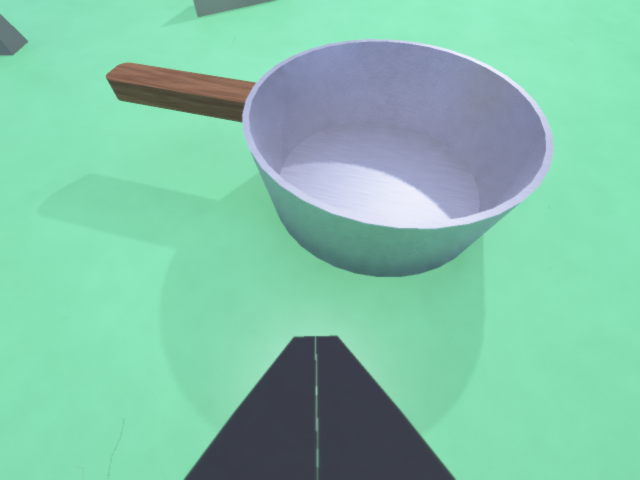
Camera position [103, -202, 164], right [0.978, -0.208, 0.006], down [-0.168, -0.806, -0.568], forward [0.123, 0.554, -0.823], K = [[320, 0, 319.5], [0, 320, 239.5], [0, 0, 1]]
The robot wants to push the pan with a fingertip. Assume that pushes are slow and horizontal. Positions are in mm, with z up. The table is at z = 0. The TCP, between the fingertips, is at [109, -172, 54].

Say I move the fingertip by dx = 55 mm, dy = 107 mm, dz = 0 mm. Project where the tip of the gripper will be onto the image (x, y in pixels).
[375, 133]

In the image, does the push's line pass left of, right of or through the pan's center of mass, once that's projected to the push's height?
Through it

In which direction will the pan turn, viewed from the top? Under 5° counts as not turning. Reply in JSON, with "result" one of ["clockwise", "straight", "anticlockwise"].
{"result": "straight"}
